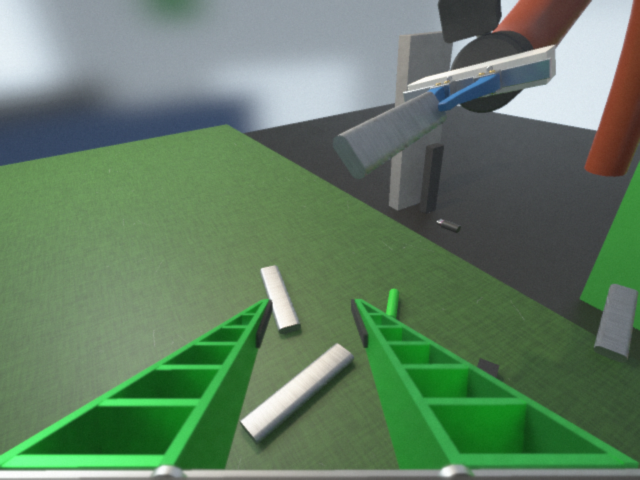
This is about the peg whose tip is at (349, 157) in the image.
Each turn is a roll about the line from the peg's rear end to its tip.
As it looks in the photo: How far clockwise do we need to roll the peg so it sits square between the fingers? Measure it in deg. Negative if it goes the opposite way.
25.5

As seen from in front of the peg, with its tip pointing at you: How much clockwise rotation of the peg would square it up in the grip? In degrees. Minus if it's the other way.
25.5

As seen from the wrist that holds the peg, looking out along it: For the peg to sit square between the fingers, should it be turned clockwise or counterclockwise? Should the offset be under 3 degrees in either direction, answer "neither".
Counterclockwise

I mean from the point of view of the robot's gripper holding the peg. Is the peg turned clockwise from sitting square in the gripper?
Yes
